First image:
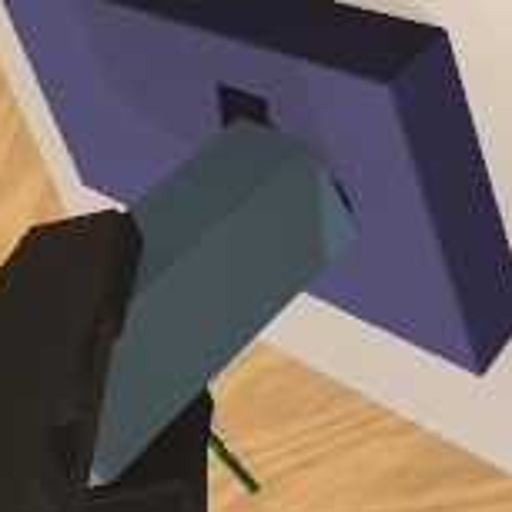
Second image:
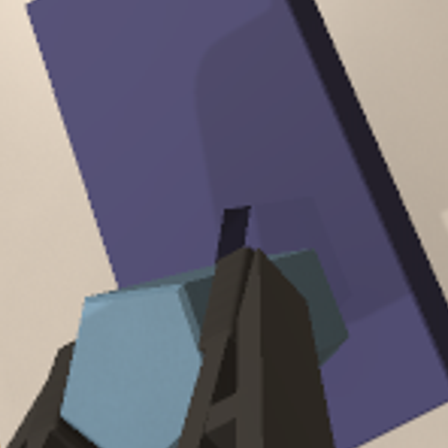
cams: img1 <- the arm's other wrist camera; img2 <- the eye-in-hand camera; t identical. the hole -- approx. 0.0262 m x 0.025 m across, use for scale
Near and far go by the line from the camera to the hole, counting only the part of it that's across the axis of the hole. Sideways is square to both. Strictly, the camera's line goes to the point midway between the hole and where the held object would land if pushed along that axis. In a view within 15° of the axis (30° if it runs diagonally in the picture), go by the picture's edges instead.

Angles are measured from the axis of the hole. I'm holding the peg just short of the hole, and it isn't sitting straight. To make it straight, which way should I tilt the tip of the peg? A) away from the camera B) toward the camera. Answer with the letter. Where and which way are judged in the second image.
B

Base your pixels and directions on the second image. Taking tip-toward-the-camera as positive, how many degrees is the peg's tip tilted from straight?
-3 degrees

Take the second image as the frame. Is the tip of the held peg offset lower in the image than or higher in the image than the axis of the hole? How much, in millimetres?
6.4 mm lower

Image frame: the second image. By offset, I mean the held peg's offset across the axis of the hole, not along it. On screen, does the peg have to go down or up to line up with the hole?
Up
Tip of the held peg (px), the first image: (295, 184)
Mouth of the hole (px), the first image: (278, 158)
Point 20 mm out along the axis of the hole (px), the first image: (172, 257)
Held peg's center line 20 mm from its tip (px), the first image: (185, 283)
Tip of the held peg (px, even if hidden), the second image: (282, 318)
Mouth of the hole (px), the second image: (274, 275)
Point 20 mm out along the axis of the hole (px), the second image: (210, 295)
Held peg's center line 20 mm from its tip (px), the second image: (222, 341)
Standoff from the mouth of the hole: 2.9 mm
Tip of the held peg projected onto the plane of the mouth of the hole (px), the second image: (290, 315)
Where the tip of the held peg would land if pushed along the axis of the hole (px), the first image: (310, 170)
